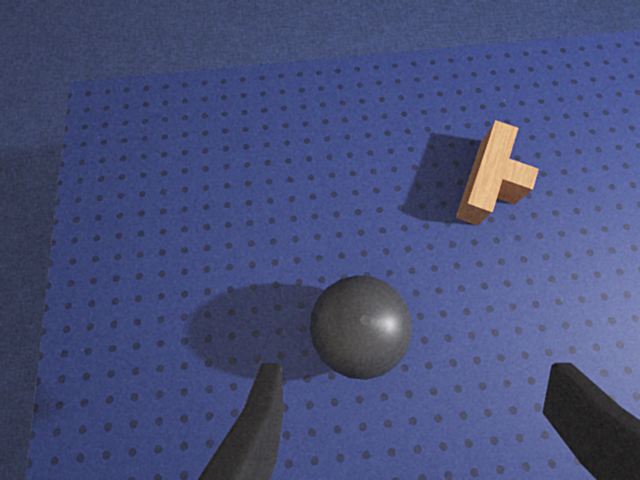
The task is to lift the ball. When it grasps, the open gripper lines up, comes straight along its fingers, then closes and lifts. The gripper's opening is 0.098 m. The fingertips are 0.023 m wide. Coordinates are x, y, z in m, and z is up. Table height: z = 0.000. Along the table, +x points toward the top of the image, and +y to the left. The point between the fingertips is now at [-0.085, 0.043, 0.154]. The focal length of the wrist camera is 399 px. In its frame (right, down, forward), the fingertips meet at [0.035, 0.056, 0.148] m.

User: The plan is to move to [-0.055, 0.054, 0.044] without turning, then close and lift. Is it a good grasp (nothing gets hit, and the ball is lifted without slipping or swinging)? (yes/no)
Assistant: yes

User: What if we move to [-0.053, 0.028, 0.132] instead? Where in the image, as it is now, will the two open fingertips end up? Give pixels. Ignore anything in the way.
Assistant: [323, 311] and [543, 310]

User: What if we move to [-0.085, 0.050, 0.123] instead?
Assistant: [273, 386] and [493, 386]
